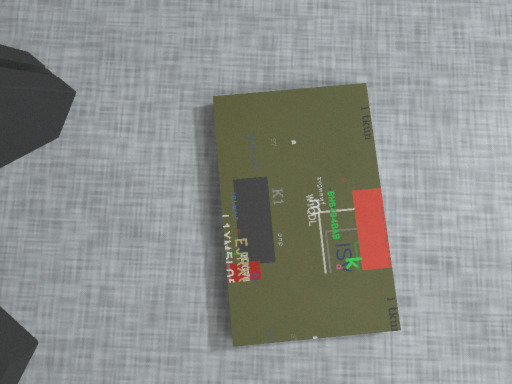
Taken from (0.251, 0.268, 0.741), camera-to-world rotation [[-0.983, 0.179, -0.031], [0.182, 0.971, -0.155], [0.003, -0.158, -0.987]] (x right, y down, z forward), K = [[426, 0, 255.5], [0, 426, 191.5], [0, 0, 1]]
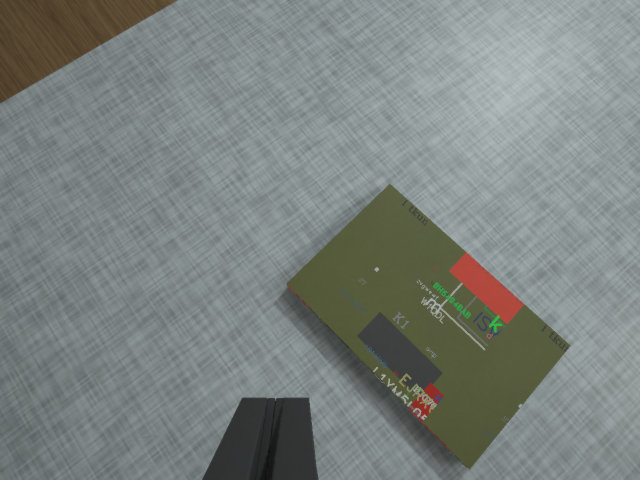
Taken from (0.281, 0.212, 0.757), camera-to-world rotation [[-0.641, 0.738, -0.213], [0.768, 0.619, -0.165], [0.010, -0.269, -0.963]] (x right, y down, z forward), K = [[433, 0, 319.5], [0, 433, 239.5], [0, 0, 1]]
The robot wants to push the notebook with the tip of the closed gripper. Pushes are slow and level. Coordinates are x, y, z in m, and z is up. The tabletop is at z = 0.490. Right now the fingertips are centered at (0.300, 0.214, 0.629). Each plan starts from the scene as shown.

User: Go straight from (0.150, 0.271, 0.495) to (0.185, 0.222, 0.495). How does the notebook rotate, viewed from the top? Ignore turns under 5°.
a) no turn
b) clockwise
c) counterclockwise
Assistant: c

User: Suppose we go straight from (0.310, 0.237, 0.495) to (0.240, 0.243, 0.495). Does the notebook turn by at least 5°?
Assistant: No.

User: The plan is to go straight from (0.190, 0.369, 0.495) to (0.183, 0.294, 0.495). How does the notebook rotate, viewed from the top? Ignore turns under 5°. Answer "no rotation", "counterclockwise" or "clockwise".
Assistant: counterclockwise

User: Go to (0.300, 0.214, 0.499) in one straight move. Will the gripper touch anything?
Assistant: No

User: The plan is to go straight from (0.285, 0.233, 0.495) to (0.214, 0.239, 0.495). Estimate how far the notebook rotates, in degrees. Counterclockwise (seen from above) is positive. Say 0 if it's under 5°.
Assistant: -8
